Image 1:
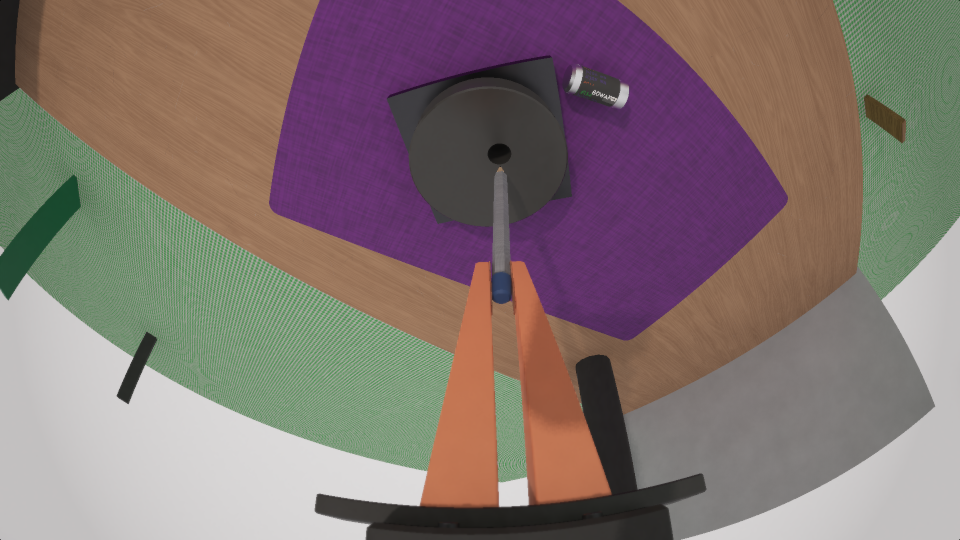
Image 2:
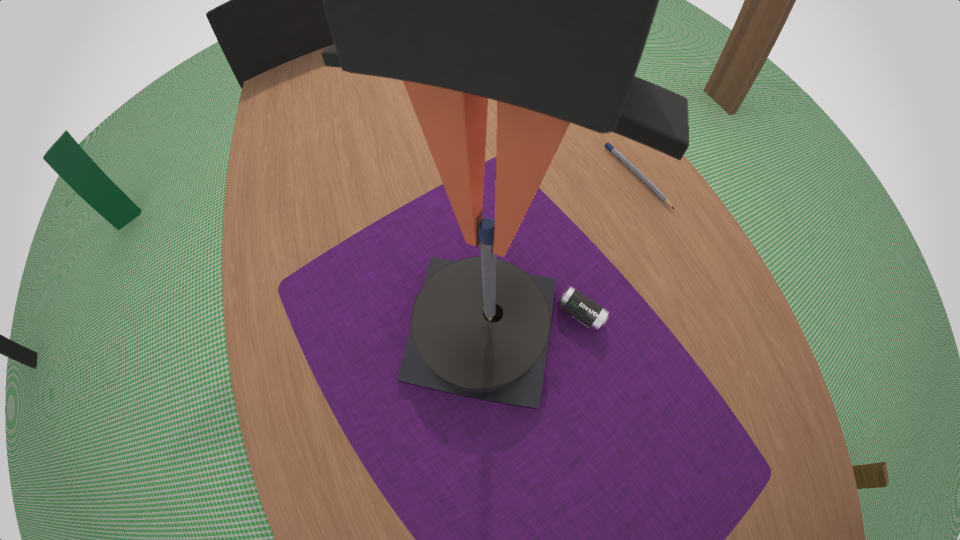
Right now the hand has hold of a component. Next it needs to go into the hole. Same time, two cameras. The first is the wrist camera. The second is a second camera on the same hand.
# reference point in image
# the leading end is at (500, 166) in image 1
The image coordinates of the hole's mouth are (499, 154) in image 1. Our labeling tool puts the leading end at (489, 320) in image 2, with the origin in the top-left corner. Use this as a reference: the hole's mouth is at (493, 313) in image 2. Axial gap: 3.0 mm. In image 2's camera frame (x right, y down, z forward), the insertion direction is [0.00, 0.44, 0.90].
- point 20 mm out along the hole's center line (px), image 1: (501, 167)
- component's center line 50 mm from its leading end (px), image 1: (500, 204)
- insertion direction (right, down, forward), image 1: [-0.01, -0.71, 0.71]
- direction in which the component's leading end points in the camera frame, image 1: [0.04, -0.68, 0.74]
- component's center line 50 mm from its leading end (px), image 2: (489, 291)
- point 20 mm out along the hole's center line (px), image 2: (494, 304)
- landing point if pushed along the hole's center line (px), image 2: (489, 322)
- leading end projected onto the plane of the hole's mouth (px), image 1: (500, 164)
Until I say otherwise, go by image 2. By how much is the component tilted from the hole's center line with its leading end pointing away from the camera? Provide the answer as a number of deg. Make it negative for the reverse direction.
-3.4
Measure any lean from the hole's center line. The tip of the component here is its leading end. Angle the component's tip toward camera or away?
away
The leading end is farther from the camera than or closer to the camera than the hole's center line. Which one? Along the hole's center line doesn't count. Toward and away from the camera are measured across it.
closer
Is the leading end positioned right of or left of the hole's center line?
left
